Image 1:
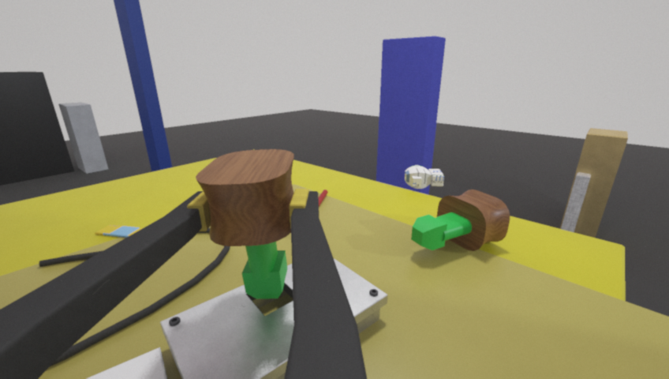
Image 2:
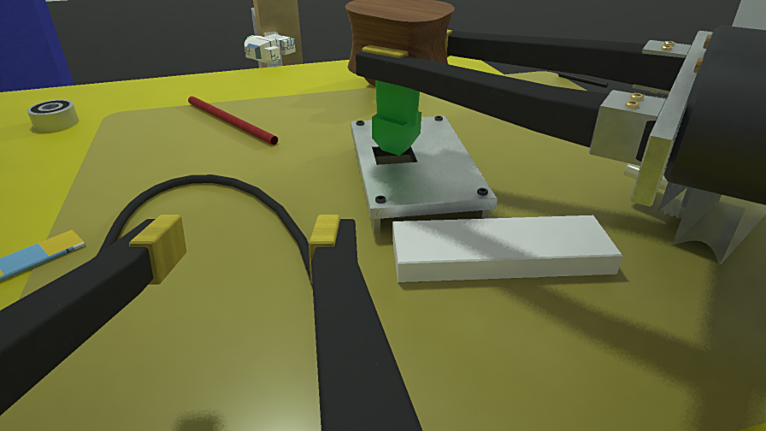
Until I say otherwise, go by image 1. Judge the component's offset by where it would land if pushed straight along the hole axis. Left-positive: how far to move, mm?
-1.6 mm

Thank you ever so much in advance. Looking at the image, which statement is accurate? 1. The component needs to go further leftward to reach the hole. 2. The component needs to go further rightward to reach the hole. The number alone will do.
2

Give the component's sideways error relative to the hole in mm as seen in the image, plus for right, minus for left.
-1.6 mm

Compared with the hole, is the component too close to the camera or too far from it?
Too close

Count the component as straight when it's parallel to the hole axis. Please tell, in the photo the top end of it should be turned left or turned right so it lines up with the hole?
right

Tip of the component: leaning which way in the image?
Right

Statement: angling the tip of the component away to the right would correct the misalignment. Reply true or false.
false
